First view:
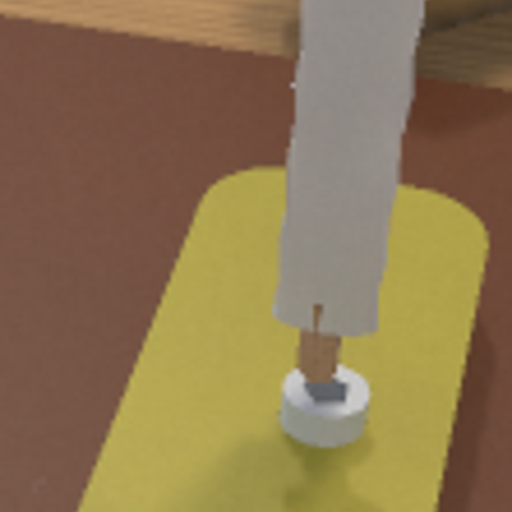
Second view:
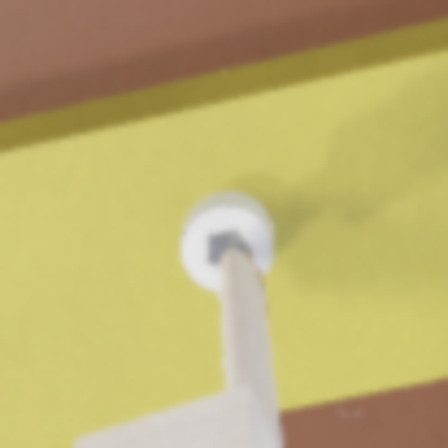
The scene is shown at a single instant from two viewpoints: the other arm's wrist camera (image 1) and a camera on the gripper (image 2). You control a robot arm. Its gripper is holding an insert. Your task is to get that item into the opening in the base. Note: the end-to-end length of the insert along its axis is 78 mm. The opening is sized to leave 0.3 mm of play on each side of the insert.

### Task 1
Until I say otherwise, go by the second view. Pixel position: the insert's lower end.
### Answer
(240,270)
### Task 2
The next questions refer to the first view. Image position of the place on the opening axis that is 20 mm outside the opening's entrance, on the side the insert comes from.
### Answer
(355,208)
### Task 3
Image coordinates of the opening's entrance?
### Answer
(326,389)
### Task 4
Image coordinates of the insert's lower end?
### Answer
(317,371)
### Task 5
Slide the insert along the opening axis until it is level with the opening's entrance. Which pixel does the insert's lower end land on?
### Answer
(314,393)
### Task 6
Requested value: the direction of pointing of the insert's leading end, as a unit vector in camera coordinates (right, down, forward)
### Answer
[0.02, 0.68, 0.73]
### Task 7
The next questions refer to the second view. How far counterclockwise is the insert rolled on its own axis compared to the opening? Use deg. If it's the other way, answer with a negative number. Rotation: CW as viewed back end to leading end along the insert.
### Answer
-1
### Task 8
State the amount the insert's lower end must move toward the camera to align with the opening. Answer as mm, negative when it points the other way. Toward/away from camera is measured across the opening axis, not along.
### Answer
+0.8
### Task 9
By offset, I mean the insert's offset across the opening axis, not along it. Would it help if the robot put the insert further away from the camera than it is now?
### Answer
No
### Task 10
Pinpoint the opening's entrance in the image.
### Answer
(227,250)
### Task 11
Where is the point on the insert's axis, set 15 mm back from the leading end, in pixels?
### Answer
(247,348)
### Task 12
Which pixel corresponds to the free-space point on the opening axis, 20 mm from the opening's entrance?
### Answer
(224,351)
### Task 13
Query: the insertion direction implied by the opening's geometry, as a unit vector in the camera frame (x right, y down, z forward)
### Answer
[0.01, -0.56, 0.83]
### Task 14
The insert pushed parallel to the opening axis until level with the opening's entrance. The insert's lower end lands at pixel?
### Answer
(240,258)
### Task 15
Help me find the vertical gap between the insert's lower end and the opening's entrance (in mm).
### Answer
2.6 mm
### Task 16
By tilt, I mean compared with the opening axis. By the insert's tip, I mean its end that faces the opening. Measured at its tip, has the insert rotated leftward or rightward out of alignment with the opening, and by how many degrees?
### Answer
Leftward, 3°
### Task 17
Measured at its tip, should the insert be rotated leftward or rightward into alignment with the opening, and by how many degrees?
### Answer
Rightward, 3°
